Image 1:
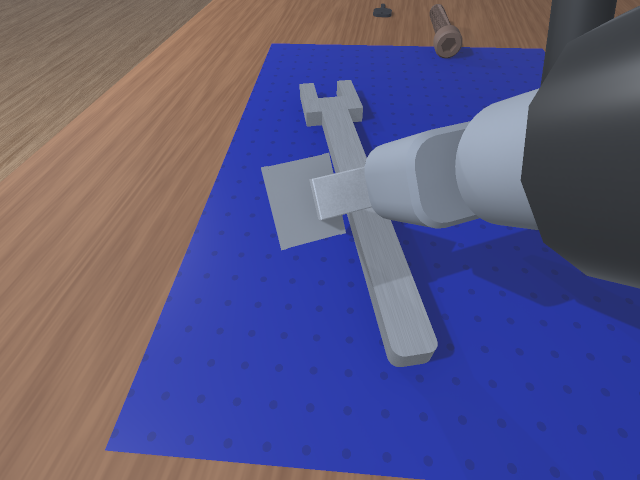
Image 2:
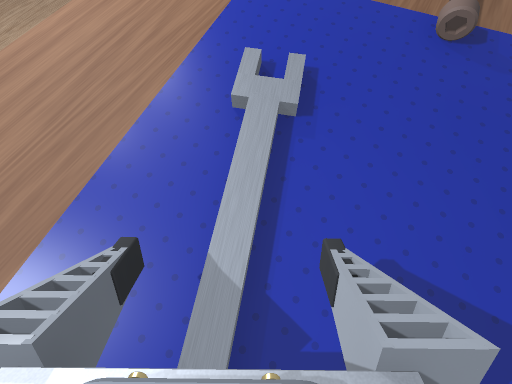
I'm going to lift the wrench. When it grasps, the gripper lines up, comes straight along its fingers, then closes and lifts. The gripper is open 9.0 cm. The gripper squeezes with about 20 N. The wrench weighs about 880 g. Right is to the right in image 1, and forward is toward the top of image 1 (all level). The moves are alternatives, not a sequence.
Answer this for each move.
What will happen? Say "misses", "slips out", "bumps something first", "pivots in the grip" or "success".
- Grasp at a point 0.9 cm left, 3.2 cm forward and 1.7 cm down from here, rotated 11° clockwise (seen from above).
slips out
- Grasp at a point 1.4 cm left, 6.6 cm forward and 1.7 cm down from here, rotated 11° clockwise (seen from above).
slips out
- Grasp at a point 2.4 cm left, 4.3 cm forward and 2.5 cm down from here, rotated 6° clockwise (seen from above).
success
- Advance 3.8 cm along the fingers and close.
pivots in the grip
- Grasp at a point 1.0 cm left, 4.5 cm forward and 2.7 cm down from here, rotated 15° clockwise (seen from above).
success
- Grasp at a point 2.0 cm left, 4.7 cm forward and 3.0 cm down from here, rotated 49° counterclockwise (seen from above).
bumps something first
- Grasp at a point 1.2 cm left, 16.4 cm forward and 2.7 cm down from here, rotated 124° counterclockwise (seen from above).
pivots in the grip
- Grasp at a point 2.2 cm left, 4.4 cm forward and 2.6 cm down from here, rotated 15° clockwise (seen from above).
success
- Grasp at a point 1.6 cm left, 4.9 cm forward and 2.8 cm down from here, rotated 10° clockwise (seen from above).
success
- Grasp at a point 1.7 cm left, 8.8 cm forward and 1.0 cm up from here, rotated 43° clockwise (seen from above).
misses
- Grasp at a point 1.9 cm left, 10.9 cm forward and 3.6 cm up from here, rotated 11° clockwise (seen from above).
misses
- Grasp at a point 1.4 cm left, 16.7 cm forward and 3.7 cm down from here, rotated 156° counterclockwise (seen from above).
bumps something first
